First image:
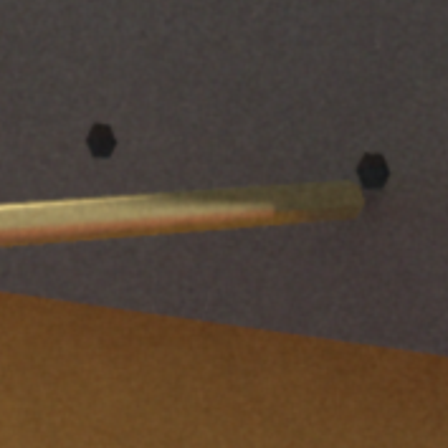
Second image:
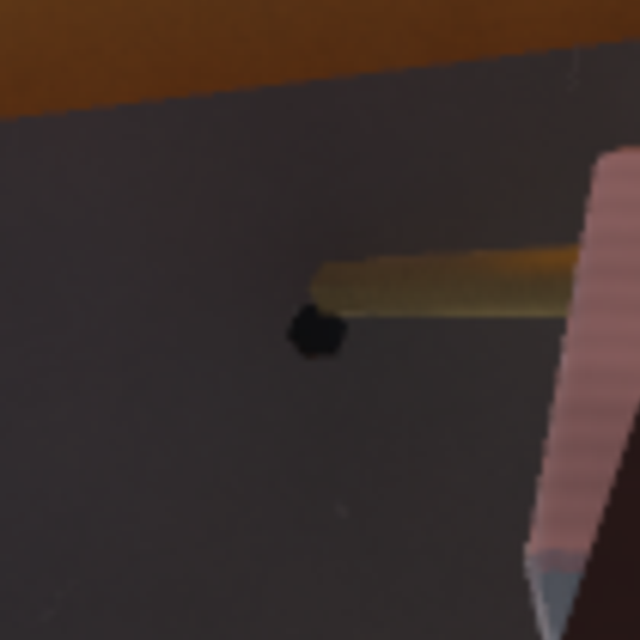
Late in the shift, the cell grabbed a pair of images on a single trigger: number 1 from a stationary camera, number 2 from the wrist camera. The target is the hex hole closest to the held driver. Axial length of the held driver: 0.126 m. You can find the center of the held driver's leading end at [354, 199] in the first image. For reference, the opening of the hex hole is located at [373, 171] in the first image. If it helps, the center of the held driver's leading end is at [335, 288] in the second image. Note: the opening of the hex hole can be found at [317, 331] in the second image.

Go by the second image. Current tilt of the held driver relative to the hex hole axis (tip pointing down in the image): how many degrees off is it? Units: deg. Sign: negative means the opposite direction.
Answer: +3.2

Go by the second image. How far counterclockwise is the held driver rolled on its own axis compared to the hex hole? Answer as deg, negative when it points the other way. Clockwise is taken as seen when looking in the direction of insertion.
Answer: -10.2

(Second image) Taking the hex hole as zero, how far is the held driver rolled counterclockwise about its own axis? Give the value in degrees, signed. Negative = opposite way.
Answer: -10.2

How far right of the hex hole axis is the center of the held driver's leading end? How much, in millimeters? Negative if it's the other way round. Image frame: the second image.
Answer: +1

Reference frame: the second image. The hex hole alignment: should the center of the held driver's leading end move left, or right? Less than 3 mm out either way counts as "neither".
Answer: neither

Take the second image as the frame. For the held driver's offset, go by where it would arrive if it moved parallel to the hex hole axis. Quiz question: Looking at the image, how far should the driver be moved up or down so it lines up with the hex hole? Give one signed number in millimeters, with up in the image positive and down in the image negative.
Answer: -3 mm

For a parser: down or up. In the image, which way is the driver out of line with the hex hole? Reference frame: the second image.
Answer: up
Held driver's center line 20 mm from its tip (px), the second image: [438, 285]
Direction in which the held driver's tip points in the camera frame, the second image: [-0.50, 0.03, 0.87]
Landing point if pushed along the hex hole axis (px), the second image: [335, 287]
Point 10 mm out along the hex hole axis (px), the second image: [307, 342]

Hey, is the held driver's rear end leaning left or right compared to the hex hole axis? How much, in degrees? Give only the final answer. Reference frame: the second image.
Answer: 19.4° right
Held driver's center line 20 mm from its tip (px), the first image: [167, 213]
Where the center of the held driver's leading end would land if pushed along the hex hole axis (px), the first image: [358, 198]
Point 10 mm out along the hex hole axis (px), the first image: [309, 180]

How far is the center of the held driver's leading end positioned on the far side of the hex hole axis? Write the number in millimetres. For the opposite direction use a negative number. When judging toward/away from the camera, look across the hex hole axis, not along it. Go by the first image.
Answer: +2
